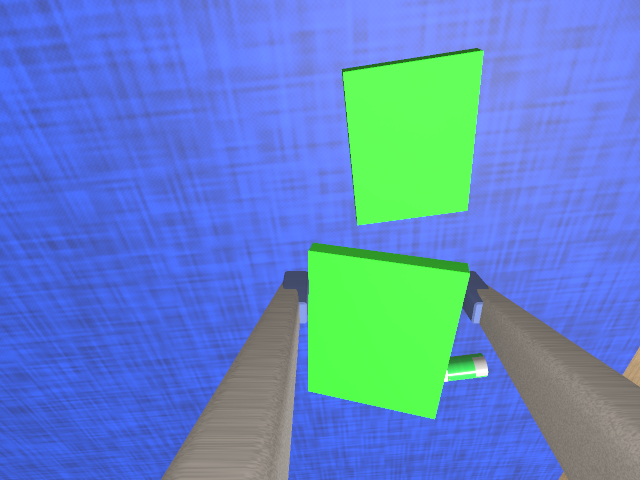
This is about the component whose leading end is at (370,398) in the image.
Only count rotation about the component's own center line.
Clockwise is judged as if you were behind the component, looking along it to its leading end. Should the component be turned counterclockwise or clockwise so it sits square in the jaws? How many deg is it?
counterclockwise, 14.3 deg
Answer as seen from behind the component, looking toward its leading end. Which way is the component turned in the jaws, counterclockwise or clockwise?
clockwise
